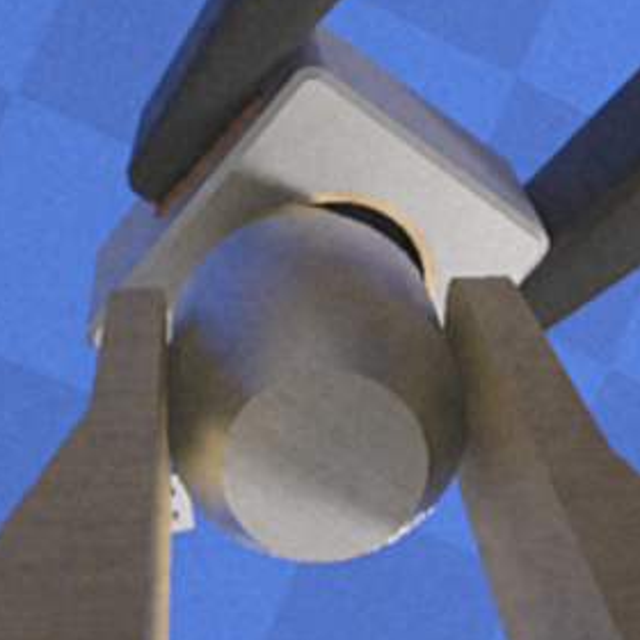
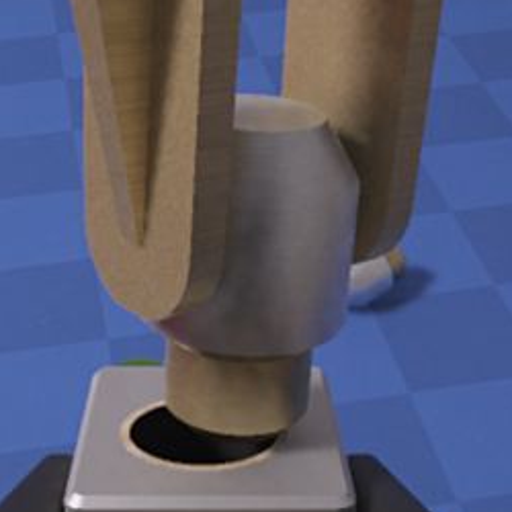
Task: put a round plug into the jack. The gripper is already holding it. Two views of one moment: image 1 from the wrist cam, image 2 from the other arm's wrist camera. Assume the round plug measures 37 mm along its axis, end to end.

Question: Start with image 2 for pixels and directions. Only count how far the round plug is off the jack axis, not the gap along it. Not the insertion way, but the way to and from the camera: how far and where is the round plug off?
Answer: 1.9 mm too far from the camera

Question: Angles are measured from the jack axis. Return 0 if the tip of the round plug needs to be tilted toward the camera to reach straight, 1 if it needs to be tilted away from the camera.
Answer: 0

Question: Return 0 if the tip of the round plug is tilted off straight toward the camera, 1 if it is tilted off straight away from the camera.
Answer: 1

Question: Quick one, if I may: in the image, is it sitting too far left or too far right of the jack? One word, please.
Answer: right
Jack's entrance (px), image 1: [335, 284]
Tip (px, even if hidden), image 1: [294, 281]
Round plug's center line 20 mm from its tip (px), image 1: [308, 368]
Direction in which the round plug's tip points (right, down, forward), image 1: [-0.02, -0.20, 0.98]
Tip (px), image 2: [234, 417]
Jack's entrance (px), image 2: [203, 431]
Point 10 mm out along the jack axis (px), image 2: [203, 352]
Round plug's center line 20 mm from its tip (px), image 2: [245, 261]
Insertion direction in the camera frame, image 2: [0.00, 0.95, 0.31]
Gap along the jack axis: 0.9 mm
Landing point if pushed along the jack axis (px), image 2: [234, 424]
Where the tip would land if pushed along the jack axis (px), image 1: [293, 277]

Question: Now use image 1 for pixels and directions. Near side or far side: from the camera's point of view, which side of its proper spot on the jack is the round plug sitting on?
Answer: Near side
